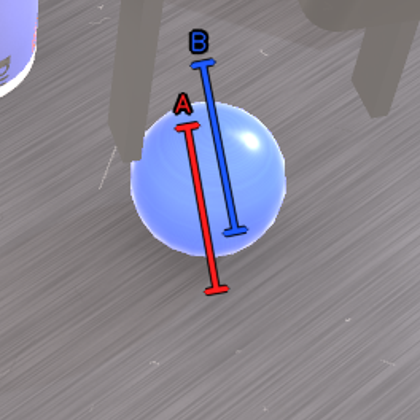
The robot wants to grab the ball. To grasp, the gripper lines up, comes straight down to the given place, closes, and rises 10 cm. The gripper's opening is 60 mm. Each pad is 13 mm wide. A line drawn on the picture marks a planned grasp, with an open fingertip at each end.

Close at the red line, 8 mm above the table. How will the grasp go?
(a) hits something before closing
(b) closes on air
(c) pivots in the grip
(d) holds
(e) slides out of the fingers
d
